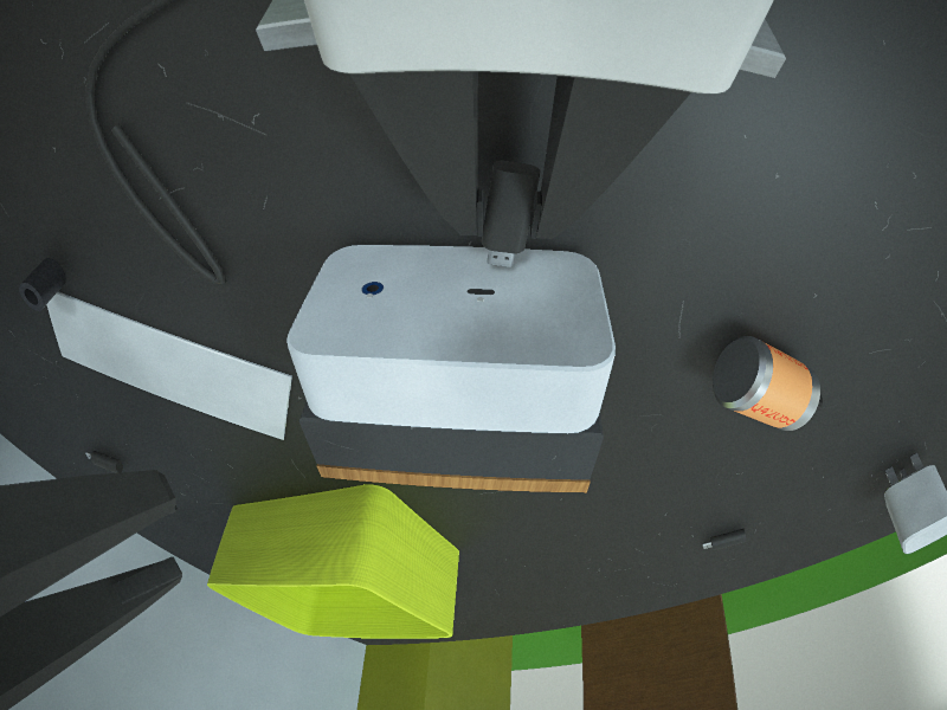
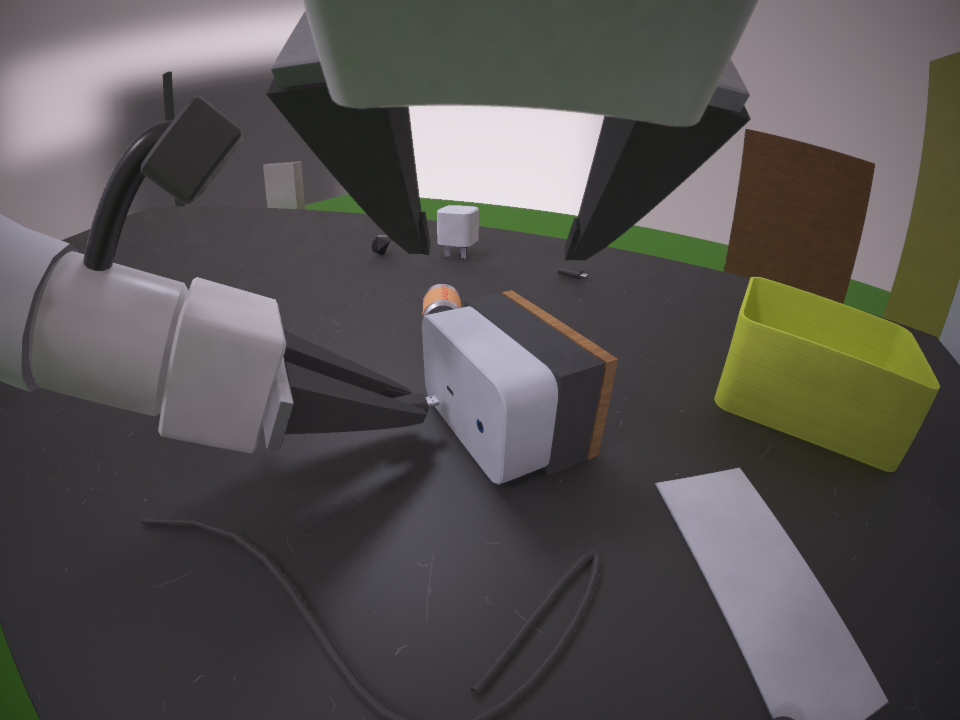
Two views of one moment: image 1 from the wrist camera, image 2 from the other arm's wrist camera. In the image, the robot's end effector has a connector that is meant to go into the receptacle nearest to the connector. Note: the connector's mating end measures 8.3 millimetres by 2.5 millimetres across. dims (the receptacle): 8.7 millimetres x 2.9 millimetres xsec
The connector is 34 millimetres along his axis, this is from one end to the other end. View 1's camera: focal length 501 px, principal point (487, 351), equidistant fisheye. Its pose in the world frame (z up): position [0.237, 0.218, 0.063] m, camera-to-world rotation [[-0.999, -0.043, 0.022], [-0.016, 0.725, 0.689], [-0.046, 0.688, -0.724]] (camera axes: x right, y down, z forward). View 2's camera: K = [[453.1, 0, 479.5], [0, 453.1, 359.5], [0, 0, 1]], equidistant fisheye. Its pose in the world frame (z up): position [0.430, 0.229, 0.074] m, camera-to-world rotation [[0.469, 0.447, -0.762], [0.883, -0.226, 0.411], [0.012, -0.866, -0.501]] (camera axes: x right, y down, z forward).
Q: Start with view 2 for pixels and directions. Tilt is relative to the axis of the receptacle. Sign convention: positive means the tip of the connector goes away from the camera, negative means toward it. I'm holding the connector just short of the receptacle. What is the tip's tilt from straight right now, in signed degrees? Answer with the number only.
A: -5
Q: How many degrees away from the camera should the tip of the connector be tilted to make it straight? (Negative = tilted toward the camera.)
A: 5°
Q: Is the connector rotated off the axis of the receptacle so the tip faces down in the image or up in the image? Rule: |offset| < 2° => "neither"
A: down
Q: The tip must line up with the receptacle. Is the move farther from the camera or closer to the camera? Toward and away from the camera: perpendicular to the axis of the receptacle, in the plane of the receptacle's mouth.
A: closer
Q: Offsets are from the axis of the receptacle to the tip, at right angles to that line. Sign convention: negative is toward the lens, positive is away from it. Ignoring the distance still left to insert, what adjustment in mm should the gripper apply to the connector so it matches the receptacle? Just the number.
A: -9.1
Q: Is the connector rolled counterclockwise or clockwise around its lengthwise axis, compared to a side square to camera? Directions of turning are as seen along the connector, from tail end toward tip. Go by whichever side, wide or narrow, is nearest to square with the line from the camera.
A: clockwise
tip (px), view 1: (499, 264)
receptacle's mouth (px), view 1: (481, 291)
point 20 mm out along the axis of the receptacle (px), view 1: (481, 236)
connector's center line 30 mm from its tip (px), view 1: (515, 178)
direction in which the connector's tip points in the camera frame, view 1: [-0.13, 0.71, 0.69]
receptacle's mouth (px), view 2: (450, 390)
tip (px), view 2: (437, 399)
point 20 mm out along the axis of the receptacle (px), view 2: (415, 400)
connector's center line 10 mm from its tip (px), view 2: (420, 403)
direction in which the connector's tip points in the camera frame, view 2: [0.93, -0.17, 0.32]
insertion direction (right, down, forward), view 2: [0.88, -0.23, 0.41]
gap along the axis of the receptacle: 5.4 mm
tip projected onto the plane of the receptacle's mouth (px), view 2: (446, 397)
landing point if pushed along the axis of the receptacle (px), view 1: (499, 277)
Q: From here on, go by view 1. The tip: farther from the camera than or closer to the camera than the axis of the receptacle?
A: farther
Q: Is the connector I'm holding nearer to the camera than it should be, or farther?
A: It's farther than it should be.
